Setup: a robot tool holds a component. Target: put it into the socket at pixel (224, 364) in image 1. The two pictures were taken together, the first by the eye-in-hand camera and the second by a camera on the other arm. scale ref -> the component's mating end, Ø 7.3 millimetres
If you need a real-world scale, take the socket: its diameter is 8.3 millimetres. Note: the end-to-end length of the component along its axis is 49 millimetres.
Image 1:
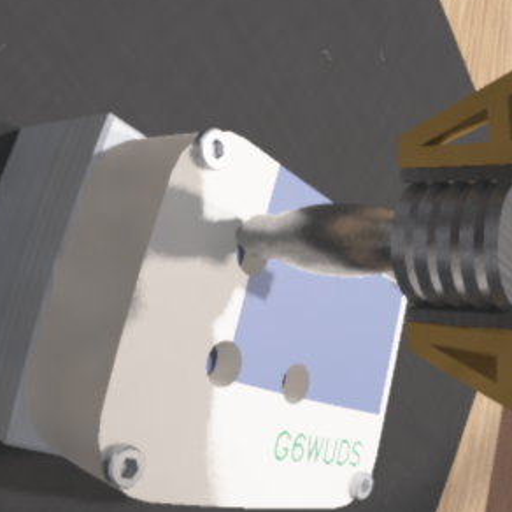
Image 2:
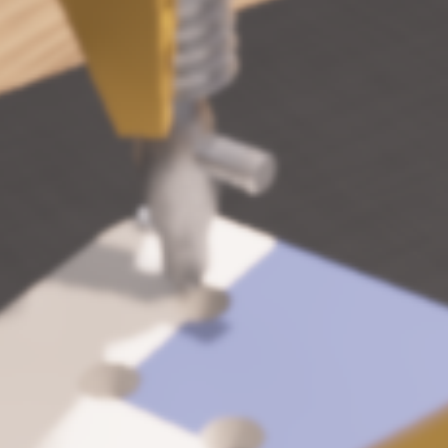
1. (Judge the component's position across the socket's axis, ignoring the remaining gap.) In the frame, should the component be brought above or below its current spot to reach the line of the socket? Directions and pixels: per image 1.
Below
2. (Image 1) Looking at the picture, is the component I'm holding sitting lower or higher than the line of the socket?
higher
